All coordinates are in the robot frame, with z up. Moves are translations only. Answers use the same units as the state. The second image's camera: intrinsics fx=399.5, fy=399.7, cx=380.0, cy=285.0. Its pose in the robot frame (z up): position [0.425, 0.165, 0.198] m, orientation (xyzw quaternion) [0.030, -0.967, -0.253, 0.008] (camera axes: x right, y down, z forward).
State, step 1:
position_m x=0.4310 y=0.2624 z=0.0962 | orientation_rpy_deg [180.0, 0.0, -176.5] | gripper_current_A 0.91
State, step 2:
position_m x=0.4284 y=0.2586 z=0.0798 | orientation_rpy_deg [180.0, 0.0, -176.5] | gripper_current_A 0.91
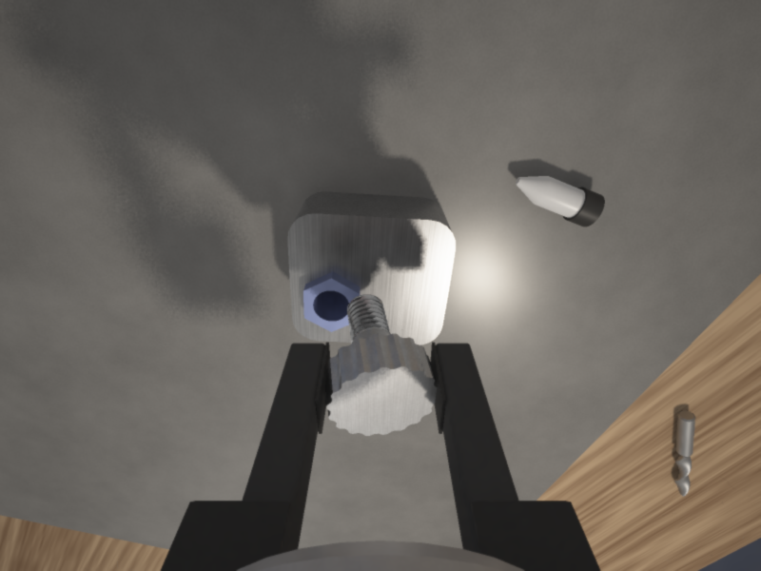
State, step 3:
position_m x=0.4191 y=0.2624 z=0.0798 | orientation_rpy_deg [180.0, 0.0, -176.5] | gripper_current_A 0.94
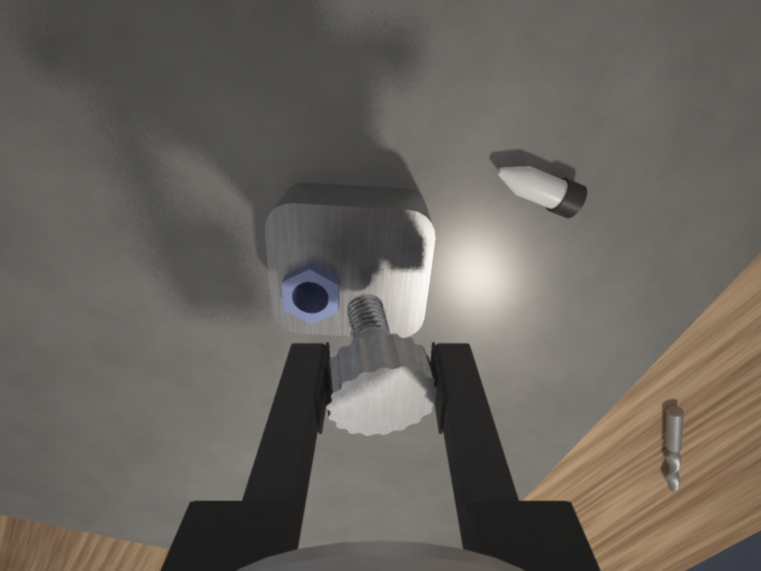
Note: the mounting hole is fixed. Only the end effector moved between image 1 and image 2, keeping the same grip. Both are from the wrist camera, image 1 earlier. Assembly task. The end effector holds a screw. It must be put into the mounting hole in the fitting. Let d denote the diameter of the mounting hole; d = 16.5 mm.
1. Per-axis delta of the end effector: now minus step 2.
x=-0.0093 y=0.0038 z=0.0000

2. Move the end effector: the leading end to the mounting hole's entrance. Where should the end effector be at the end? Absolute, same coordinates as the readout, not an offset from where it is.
x=0.4437 y=0.2640 z=0.0719

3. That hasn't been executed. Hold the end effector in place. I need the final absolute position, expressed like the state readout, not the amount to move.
x=0.4191 y=0.2624 z=0.0798
